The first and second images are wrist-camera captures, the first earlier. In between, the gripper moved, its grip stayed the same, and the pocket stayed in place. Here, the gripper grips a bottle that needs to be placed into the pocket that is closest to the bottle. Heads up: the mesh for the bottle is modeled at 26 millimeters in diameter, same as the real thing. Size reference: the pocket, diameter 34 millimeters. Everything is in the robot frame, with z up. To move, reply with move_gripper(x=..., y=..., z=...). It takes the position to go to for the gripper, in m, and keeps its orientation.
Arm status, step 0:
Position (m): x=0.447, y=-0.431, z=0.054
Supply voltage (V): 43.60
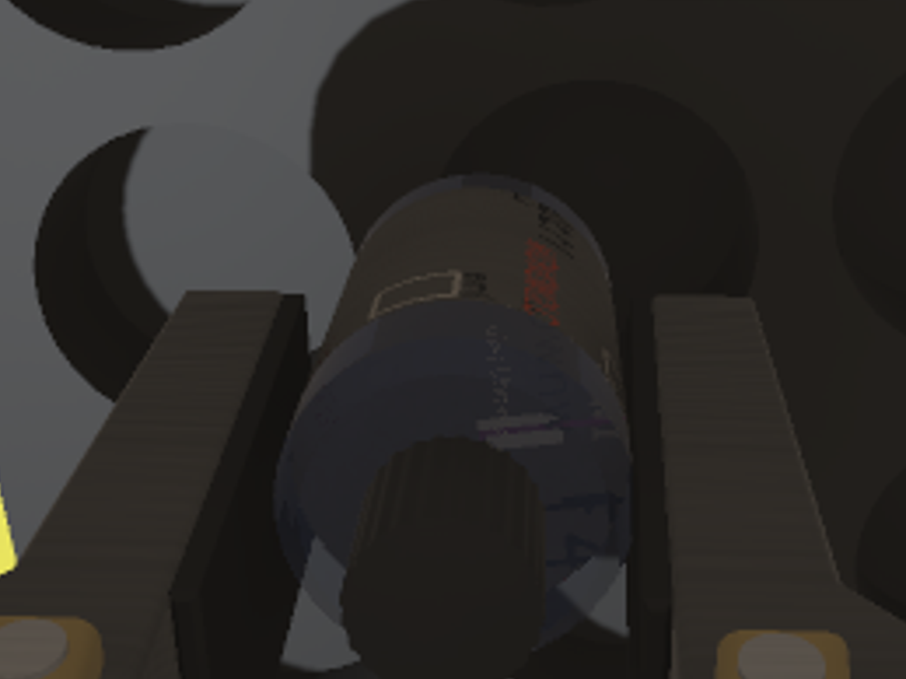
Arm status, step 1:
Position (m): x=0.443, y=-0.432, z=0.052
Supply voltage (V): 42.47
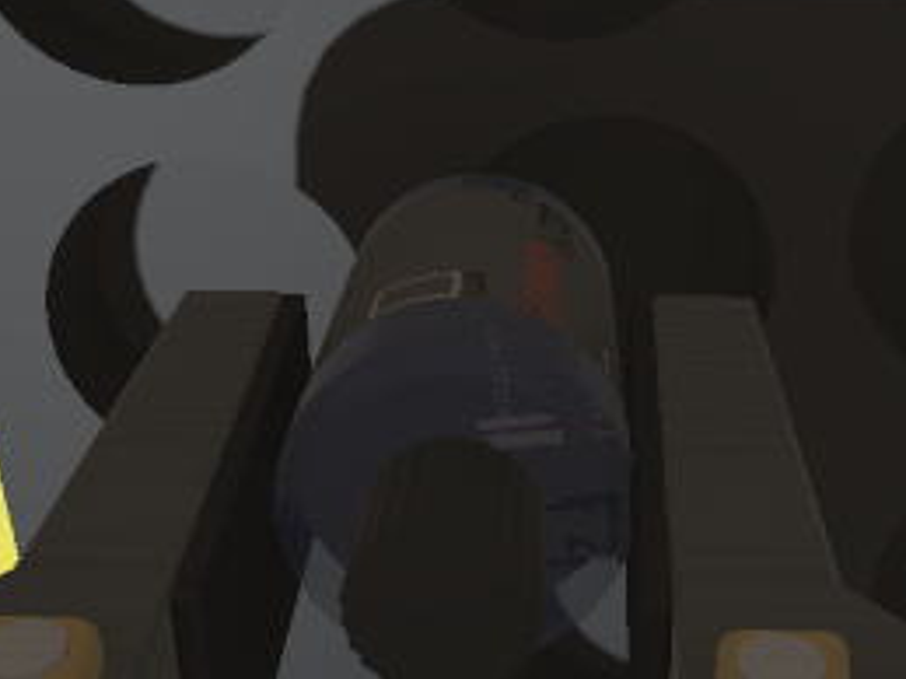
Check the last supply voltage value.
42.47 V
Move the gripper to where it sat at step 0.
move_gripper(x=0.447, y=-0.431, z=0.054)
